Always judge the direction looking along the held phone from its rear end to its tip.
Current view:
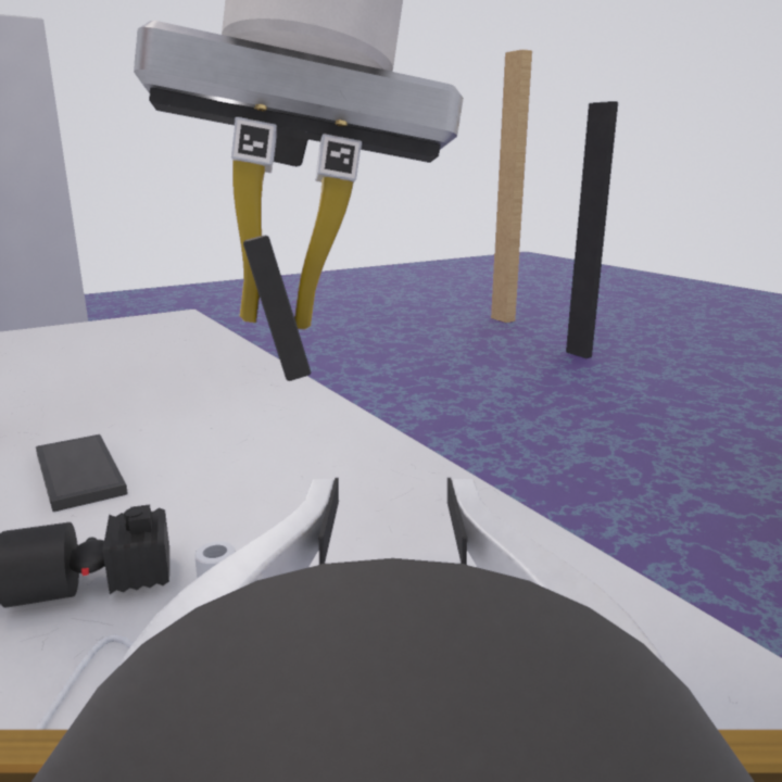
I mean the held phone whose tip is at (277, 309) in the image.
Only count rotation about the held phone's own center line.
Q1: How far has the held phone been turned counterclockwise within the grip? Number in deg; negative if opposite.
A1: -24

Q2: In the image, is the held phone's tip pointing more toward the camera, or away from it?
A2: Toward
